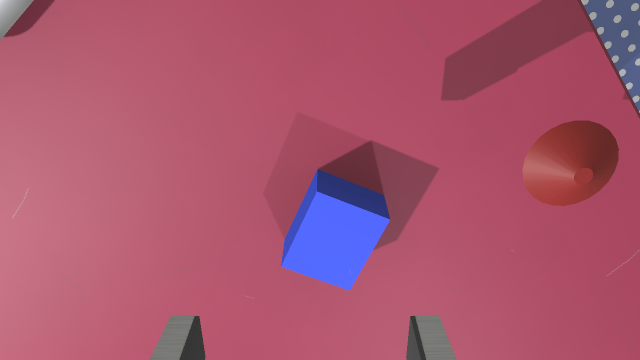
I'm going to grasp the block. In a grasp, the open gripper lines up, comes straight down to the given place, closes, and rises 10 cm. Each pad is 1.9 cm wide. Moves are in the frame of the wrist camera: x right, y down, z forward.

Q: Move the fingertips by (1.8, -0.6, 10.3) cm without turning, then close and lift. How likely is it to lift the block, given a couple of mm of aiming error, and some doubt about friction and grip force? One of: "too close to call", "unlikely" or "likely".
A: unlikely

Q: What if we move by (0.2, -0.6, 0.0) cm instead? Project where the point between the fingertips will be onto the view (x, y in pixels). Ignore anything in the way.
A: (311, 320)

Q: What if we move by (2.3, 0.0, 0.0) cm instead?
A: (371, 336)
